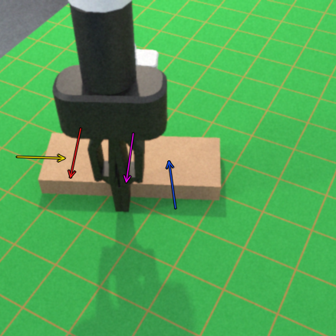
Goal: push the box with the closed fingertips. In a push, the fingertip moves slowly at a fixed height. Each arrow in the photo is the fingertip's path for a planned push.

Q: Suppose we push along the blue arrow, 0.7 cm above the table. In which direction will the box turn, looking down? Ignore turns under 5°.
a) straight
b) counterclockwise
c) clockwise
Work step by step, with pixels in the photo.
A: The push goes from (175, 208) to (169, 161).
In the photo, it goes mostly up.
The center of mass is at (131, 165).
The push's line passes right of the center of mass.
Pushing up, right of the center of mass, turns it counterclockwise.
Answer: b
